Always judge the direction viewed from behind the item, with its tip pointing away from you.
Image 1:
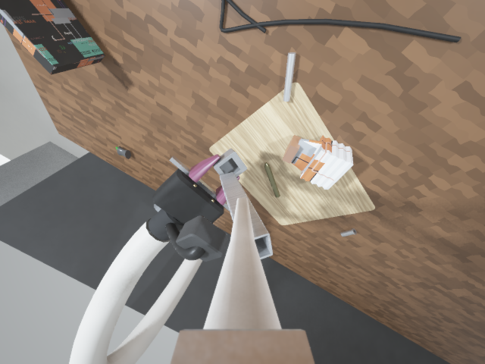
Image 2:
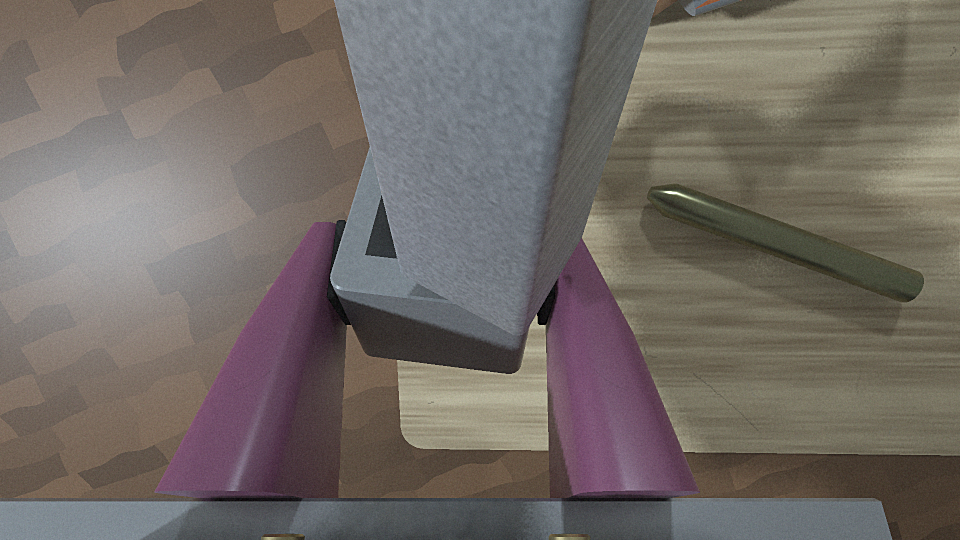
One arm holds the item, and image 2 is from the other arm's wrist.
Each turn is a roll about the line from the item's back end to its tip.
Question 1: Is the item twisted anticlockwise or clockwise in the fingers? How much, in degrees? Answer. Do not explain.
Anticlockwise, 12°
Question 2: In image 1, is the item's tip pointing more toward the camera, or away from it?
Away
